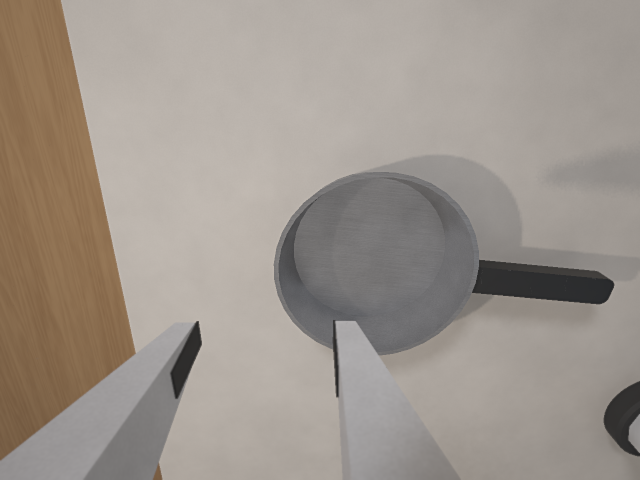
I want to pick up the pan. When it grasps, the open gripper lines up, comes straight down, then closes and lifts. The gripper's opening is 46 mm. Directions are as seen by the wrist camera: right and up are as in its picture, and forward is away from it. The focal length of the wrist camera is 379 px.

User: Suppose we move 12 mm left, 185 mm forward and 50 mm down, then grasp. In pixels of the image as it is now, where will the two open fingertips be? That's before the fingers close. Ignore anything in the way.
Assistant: (255, 337) and (311, 337)

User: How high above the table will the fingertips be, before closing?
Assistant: 27 mm

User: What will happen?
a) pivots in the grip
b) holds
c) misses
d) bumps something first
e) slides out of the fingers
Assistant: d

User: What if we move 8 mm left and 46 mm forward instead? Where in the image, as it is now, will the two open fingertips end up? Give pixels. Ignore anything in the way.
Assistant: (214, 308) and (312, 307)

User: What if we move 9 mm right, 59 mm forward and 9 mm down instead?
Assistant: (256, 321) and (347, 320)

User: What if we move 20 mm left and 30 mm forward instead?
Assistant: (176, 315) and (283, 314)

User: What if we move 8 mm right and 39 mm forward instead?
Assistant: (244, 311) and (346, 310)

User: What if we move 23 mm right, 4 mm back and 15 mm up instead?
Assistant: (265, 291) and (401, 289)

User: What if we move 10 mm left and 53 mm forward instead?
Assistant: (214, 305) and (308, 304)

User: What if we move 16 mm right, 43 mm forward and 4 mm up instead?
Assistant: (264, 301) and (364, 300)

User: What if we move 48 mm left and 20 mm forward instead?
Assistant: (96, 320) and (211, 319)
